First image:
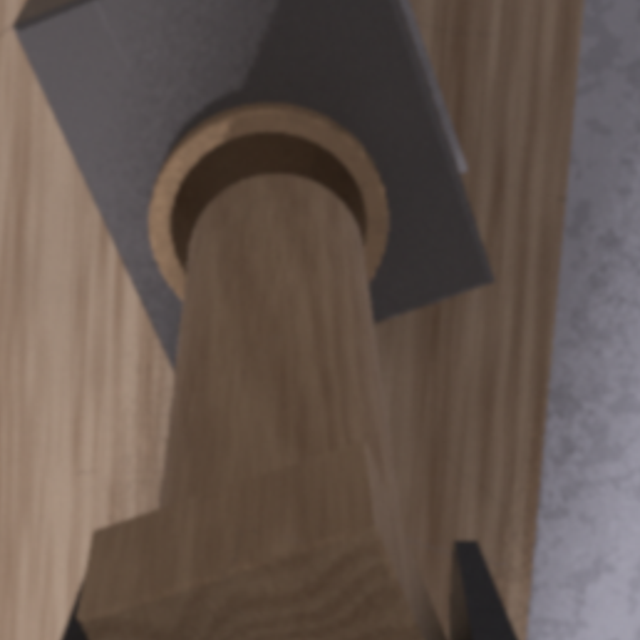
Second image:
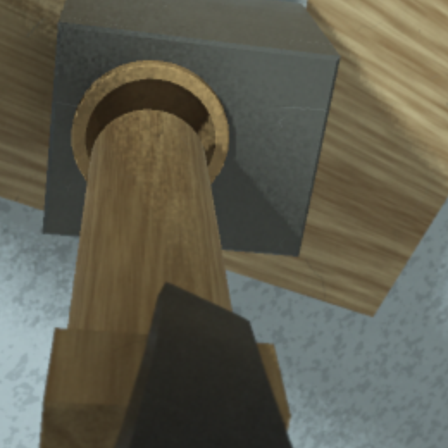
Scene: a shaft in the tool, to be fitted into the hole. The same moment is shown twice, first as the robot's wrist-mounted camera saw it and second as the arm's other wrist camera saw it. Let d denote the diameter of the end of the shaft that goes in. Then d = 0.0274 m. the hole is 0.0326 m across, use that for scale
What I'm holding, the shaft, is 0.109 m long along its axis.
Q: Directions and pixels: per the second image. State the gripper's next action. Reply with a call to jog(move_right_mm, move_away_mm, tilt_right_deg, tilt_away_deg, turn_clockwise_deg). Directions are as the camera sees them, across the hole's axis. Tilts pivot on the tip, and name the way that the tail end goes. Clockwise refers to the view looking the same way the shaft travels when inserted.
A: jog(0.7, -1.0, 0, 0, 0)
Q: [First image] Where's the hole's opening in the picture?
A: [268, 226]
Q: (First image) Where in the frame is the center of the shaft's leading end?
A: [275, 251]
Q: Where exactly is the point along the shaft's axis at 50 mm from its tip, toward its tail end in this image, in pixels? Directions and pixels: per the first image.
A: [277, 400]
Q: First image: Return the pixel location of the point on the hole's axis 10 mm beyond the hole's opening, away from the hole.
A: [268, 250]
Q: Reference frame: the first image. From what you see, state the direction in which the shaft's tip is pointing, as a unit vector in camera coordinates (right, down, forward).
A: [0.03, -0.47, 0.88]
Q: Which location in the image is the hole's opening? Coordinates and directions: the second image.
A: [150, 140]
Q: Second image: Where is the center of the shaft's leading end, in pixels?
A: [148, 160]
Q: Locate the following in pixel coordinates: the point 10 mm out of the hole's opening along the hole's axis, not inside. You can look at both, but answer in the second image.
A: [151, 156]
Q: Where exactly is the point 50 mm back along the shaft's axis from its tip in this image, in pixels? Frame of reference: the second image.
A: [150, 265]
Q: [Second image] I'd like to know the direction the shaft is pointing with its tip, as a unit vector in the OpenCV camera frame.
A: [-0.09, -0.40, 0.91]
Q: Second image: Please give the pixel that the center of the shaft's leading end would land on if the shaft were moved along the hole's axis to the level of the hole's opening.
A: [148, 144]
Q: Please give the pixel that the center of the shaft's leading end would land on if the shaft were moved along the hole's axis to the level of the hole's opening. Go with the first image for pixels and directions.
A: [275, 227]
